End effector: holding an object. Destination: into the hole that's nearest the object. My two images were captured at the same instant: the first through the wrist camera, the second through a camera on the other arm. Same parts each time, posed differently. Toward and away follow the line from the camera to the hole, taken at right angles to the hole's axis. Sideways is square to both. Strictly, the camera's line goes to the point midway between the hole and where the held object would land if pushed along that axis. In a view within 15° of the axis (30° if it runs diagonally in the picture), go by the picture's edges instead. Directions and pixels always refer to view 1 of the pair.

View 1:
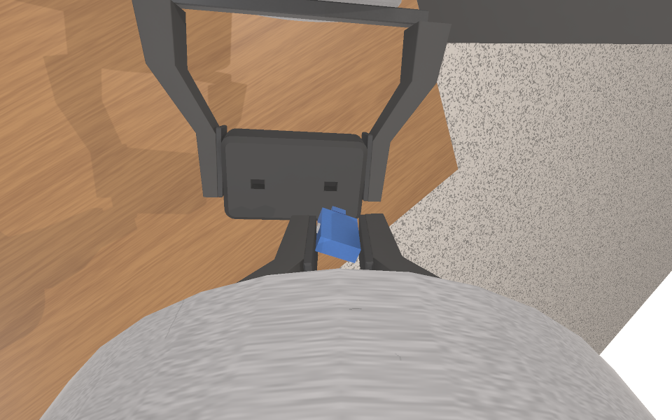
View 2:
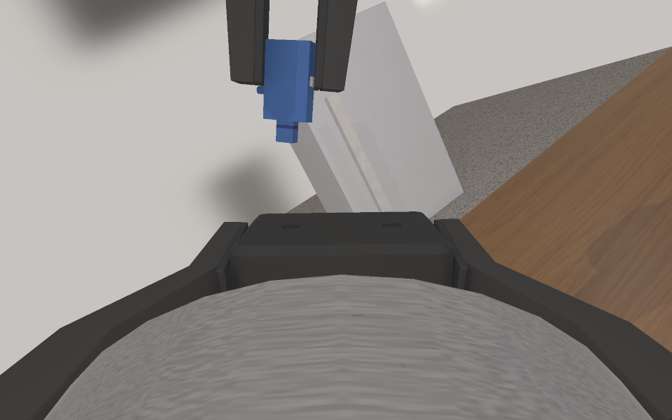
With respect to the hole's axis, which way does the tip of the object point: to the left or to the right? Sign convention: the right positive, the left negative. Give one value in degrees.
5.2
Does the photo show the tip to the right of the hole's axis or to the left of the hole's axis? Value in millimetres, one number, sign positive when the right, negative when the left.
0.1
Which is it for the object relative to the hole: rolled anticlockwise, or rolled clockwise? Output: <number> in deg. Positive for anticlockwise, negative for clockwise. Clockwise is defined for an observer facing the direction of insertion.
-15.8
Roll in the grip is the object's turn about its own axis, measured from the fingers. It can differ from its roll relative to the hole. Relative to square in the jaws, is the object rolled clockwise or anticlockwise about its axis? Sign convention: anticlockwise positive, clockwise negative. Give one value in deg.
-21.2

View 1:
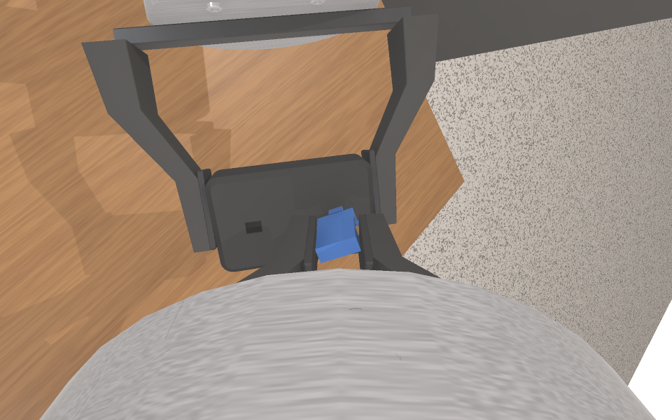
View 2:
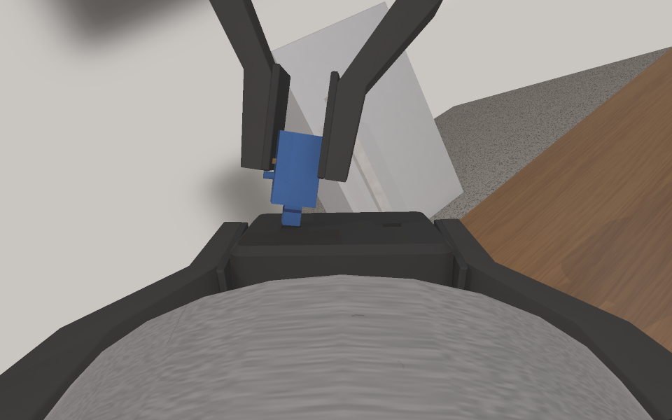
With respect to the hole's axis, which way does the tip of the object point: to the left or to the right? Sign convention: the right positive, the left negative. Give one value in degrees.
10.3
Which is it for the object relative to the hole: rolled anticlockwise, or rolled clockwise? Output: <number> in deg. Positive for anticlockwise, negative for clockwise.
14.5
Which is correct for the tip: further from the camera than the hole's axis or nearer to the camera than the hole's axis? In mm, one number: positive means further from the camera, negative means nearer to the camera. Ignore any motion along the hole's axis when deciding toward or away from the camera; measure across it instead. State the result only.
-1.8
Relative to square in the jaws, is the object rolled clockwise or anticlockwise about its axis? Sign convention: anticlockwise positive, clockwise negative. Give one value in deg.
18.1

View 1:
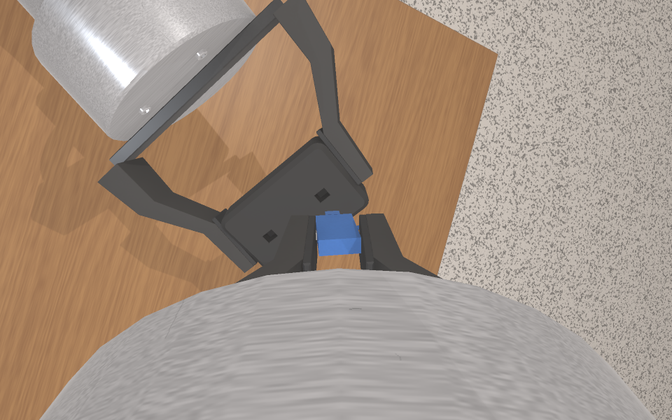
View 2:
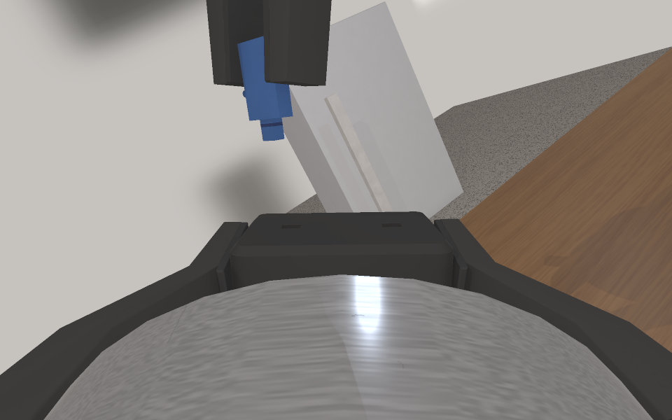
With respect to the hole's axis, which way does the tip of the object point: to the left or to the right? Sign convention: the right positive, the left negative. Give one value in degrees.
-3.7
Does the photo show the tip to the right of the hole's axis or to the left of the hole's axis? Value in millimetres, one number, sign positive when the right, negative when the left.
3.8
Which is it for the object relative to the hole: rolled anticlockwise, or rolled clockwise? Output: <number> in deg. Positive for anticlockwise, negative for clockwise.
-37.9
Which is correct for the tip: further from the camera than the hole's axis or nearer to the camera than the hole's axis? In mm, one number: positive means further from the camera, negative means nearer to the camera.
-2.0
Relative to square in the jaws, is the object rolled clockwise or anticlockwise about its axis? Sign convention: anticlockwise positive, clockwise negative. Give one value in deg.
0.2

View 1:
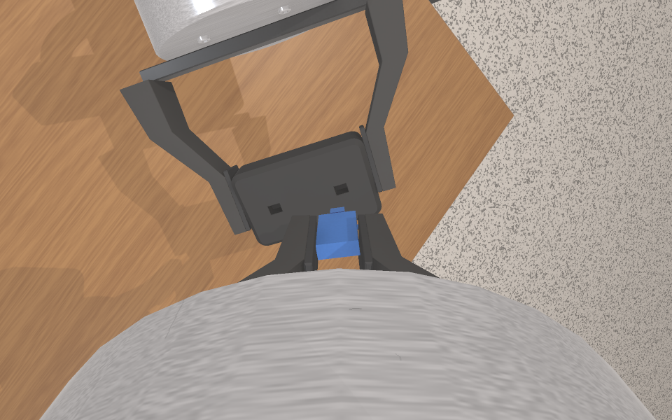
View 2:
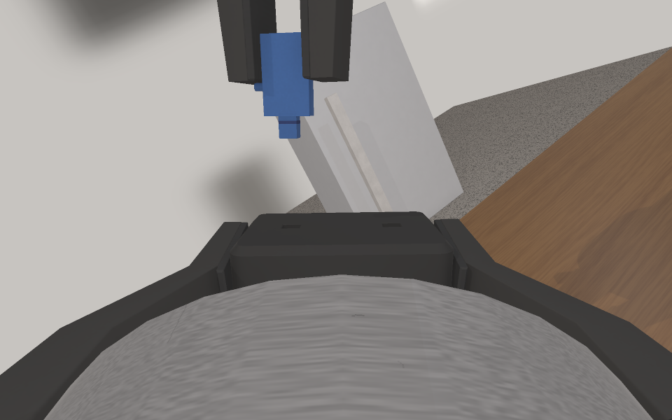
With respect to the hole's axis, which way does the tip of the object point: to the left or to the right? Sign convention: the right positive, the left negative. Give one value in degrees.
0.7
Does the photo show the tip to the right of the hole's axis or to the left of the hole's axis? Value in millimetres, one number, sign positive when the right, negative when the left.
-1.8
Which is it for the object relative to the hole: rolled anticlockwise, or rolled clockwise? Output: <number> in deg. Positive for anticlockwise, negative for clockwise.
-9.7
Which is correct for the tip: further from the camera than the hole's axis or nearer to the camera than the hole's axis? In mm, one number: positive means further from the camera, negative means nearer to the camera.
-1.8
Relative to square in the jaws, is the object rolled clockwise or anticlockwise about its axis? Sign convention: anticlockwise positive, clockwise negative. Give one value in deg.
6.7
